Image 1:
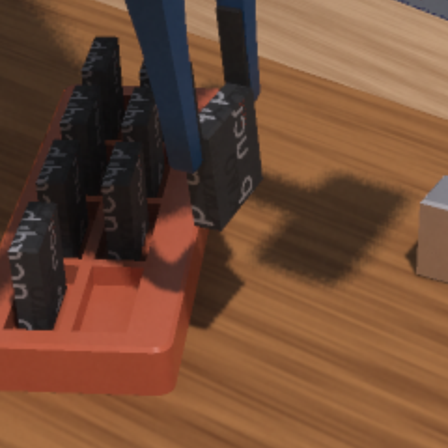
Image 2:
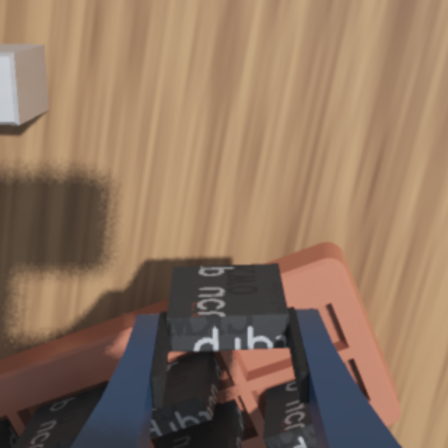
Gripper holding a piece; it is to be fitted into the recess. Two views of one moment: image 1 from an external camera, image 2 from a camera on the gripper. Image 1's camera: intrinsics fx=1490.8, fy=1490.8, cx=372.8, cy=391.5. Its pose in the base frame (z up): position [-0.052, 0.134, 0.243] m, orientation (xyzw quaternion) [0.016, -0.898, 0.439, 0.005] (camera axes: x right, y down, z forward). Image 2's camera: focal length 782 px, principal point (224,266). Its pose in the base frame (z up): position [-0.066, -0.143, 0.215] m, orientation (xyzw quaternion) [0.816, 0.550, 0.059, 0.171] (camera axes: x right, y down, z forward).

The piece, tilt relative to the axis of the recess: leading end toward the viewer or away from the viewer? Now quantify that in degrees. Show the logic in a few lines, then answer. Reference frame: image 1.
Leading end at (229,204)
20 mm back along its center line: (220,134)
If it were straight, that would be at (226,131)
The difference has a component of 2.9 px toward the viewer
At about 2.04 px/mm, that's 2.9 / 2.04 = 1.4 mm
Its back end leans asin(1.4 / 20) = 4° that way, so its leading end points away from the viewer
Answer: Away, 4 degrees
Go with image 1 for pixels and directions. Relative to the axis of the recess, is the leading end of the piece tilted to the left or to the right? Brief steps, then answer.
Leading end at (229,204)
20 mm back along its center line: (220,134)
If it were straight, that would be at (226,131)
The difference has a component of 6.6 px to the left
At about 4.26 px/mm, that's 6.6 / 4.26 = 1.5 mm
Its back end leans asin(1.5 / 20) = 4° that way, so its leading end points to the right
Answer: Right
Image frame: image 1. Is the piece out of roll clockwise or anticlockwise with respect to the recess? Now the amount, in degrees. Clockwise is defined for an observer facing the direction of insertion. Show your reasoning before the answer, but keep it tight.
Across its leading end, its midline runs from (219,202) to (240,206)
Matched to the recess, that would run from (217,204) to (241,204)
So it's rolled about 21° clockwise
Answer: Clockwise, 21 degrees
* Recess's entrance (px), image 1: (108,298)
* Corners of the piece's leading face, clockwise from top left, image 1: (238,178), (259,182), (220,231), (198,227)
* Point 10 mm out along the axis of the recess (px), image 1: (105,265)
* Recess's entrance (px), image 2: (287,343)
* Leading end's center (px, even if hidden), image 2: (226,279)
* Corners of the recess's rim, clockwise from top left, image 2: (226,338), (331,302), (349,347), (246,381)
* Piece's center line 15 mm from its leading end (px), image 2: (227,307)
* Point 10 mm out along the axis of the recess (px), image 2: (287,360)
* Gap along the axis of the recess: 27.9 mm
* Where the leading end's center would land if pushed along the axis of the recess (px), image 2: (236,239)
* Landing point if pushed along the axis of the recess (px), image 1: (233,299)
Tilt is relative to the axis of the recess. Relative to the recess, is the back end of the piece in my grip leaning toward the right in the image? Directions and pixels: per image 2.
Yes
